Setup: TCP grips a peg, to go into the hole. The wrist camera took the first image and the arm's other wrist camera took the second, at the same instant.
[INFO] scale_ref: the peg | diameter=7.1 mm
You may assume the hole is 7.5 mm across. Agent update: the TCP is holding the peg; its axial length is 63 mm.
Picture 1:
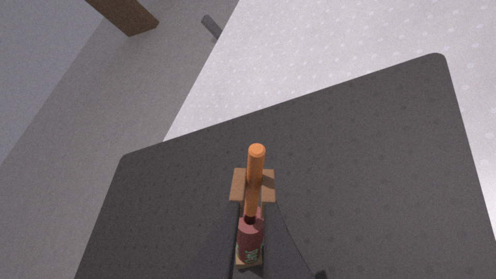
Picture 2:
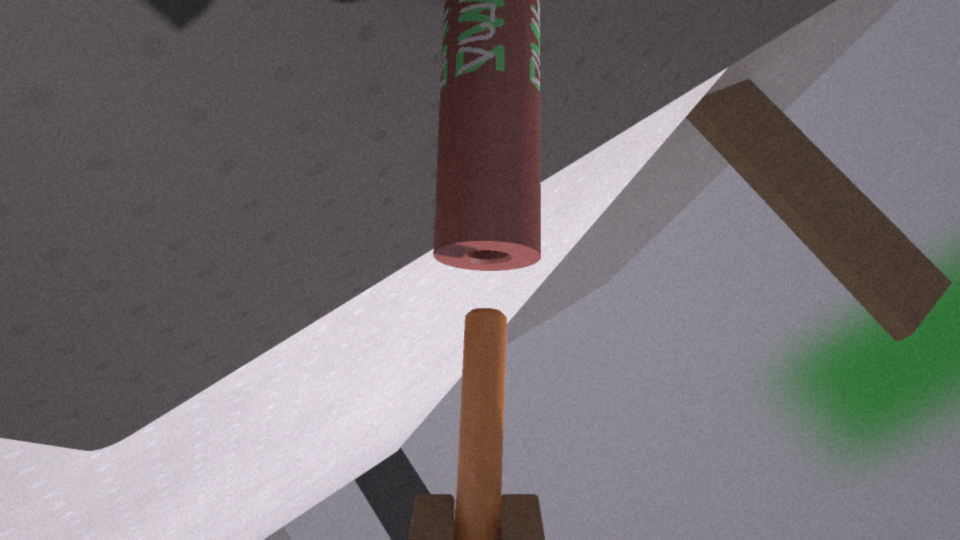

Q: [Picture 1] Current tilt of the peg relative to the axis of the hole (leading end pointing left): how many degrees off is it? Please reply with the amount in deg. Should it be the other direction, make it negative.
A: 1
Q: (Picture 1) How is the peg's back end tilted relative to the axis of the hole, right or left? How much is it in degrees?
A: right, 1°
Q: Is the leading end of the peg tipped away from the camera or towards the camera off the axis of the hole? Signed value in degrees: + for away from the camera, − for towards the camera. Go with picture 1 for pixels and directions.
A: 1
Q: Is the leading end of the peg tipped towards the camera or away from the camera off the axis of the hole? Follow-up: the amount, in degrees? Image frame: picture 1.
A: away, 1°
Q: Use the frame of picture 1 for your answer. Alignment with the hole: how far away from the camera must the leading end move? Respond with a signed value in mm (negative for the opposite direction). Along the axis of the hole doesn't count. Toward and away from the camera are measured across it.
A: -0.2
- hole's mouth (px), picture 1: [250, 218]
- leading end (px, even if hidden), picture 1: [250, 211]
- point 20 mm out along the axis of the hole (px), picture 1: [251, 203]
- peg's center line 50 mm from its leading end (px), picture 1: [255, 165]
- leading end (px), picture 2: [486, 311]
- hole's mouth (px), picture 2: [487, 257]
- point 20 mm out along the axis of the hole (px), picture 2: [484, 373]
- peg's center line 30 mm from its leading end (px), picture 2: [478, 498]
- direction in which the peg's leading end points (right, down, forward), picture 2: [0.04, -0.96, 0.27]
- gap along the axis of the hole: 9.5 mm
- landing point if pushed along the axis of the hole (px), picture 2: [487, 257]
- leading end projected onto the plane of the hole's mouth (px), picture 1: [250, 218]
